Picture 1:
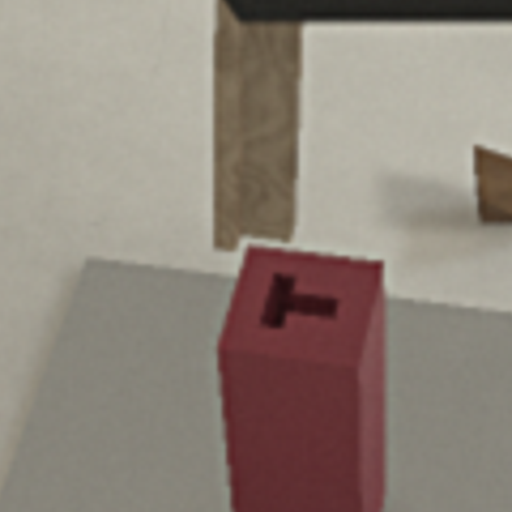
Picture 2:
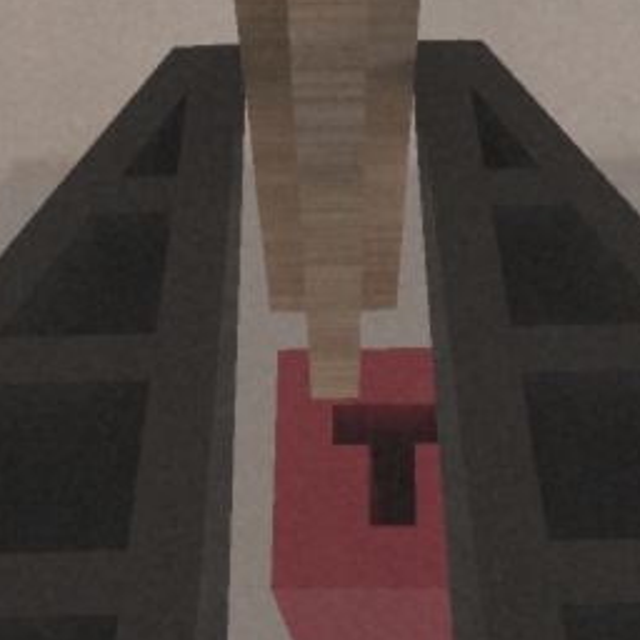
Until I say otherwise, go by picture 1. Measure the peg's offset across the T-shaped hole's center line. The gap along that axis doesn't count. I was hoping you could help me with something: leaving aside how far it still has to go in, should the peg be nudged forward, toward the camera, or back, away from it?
back
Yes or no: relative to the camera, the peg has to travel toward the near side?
No
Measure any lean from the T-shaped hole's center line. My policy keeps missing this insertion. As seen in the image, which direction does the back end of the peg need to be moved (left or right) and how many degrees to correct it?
Left, 3.8 degrees
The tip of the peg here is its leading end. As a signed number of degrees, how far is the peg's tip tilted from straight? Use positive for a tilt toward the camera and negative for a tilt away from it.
+2.7°
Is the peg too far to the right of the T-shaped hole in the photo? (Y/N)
N
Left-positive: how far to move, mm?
-6 mm
